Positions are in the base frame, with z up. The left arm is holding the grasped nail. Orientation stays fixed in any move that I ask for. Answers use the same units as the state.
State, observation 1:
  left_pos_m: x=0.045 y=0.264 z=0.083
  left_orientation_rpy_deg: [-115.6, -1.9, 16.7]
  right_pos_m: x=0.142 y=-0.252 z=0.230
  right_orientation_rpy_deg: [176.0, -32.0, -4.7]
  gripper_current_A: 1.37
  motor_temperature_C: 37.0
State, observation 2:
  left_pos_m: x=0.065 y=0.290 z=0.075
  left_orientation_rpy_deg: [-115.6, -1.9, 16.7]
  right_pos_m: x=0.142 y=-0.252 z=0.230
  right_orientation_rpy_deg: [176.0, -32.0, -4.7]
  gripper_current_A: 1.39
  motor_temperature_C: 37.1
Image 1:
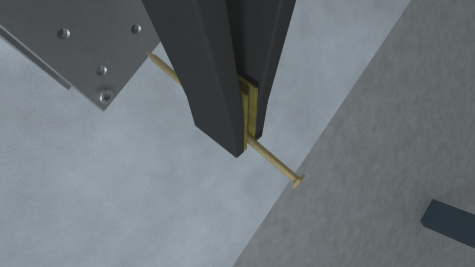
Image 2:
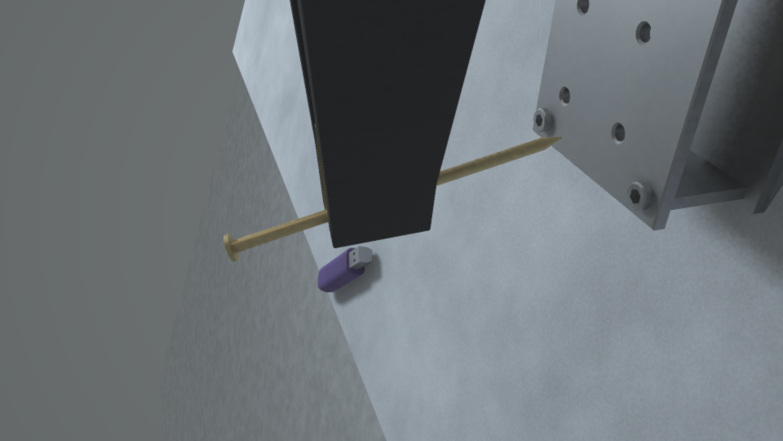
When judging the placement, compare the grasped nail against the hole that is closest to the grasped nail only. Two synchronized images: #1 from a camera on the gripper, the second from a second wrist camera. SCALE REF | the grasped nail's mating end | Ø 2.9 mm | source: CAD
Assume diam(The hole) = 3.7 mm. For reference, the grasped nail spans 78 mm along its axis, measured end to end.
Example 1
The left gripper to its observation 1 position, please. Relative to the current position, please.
x=-0.020 y=-0.026 z=0.008
